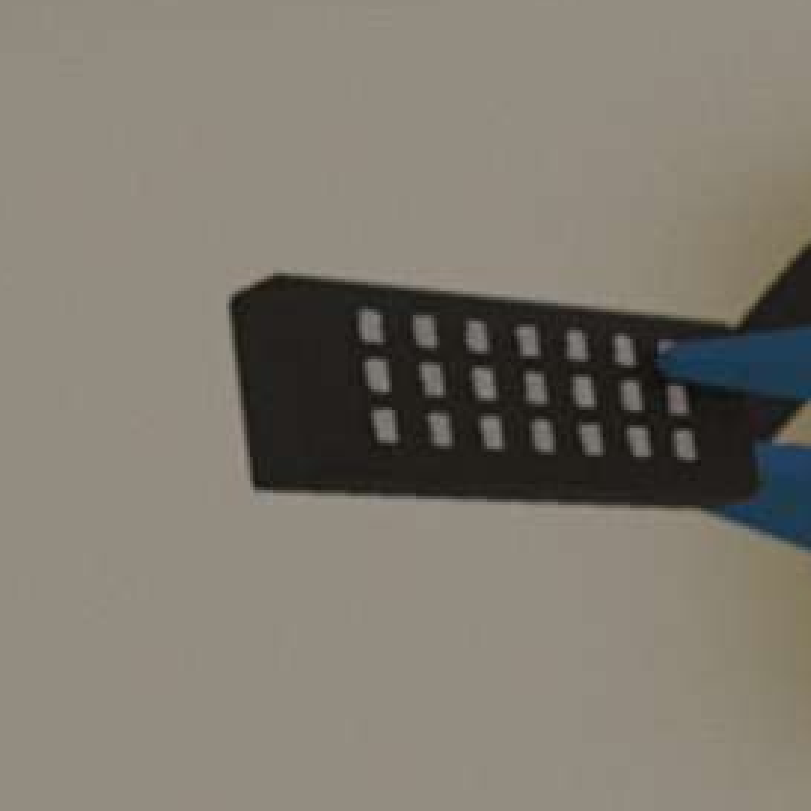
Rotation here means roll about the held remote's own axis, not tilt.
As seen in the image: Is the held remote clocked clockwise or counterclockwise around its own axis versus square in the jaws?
Clockwise
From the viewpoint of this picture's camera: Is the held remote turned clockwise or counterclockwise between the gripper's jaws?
Clockwise
